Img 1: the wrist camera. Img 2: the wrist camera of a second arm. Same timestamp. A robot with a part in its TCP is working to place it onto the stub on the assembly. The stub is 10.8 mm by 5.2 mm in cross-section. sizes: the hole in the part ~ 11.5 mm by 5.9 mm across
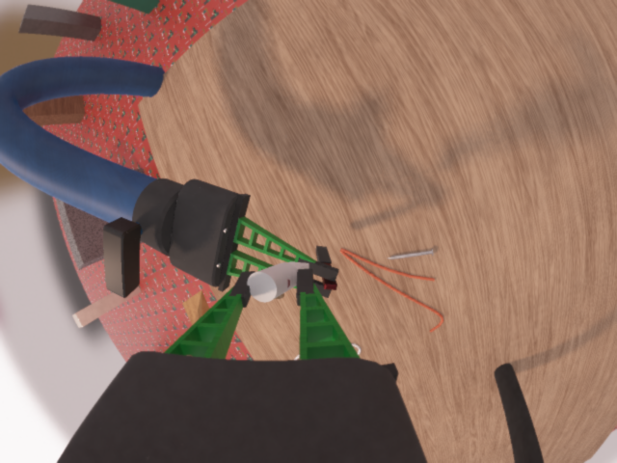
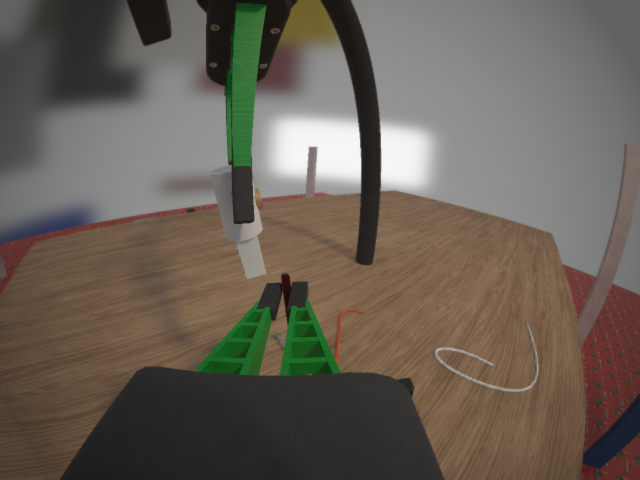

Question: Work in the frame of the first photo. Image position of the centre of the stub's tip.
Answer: (330, 287)
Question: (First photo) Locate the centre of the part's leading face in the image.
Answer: (299, 269)
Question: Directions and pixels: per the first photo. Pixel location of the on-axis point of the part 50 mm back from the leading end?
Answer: (264, 285)
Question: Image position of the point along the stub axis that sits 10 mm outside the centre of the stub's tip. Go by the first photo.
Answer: (332, 293)
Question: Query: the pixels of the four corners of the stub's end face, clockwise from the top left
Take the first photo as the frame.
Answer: (326, 286), (336, 286), (335, 289), (325, 288)
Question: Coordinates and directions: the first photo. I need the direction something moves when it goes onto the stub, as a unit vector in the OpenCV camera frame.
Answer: [-0.03, -0.21, 0.98]
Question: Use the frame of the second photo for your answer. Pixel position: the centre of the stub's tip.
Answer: (284, 273)
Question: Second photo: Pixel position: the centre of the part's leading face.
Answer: (253, 269)
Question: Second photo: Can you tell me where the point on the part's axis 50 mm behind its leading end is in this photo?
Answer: (231, 175)
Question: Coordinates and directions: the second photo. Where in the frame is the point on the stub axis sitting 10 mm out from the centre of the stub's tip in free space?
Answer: (283, 258)
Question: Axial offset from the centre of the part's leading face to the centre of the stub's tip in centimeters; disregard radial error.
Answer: 0.84 cm
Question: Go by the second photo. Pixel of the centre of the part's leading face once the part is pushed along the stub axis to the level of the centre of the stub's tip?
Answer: (255, 284)
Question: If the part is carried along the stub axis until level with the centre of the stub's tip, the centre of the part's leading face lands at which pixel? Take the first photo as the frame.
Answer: (299, 265)
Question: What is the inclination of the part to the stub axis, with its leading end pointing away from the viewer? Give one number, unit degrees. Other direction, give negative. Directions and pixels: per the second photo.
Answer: 25
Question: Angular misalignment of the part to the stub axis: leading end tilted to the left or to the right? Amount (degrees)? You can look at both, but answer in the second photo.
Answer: Right, 6°
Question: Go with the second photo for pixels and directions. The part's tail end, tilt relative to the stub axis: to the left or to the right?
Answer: Left
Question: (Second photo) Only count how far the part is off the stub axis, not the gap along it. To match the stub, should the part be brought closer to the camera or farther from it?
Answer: Farther
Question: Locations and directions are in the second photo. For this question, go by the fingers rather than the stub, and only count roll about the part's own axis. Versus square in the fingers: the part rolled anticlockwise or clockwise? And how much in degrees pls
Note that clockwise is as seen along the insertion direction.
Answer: Clockwise, 4°
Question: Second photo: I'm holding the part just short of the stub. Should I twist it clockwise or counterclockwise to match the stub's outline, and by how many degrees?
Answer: Clockwise, 9 degrees.
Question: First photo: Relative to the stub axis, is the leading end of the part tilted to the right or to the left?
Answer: Right
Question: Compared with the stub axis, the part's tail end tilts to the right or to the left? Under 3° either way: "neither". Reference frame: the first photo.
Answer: Left
